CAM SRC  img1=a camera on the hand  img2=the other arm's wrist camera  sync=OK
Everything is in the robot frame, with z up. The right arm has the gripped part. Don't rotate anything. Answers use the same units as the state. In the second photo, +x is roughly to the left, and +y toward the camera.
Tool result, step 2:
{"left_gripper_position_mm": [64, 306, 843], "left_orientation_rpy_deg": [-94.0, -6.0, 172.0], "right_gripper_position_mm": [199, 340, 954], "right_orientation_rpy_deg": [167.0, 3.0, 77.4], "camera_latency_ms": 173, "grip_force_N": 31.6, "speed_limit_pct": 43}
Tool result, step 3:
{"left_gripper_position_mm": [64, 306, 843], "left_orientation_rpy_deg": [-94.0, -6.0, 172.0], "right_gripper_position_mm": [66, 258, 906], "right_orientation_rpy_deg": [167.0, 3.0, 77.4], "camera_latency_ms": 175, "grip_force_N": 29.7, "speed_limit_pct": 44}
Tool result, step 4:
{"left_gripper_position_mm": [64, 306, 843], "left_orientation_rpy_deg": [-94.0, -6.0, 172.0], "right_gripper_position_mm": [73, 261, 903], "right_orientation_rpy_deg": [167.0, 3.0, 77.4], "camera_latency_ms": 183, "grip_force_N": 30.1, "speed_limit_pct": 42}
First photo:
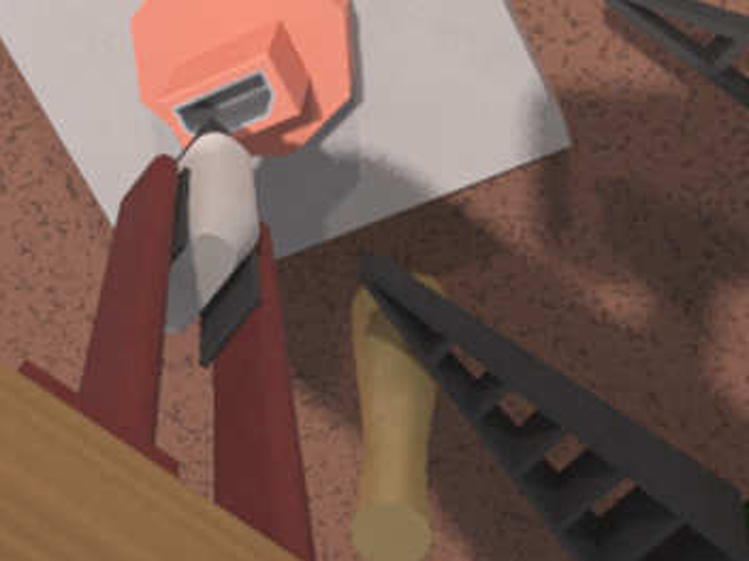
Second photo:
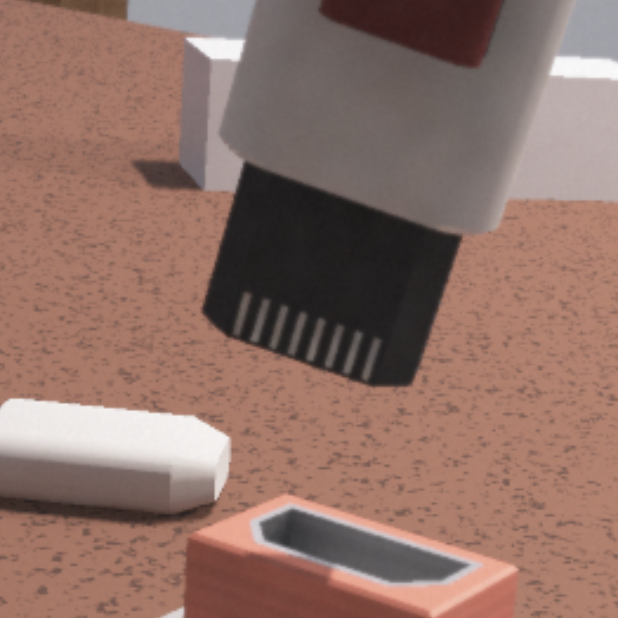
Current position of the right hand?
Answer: [73, 261, 903]
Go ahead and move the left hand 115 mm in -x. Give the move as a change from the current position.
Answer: [-115, 0, 0]
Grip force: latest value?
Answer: 30.1 N
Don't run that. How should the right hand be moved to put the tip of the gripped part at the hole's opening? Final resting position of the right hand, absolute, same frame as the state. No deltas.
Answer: [68, 262, 887]
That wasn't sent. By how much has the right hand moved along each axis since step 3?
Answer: [7, 3, -3]
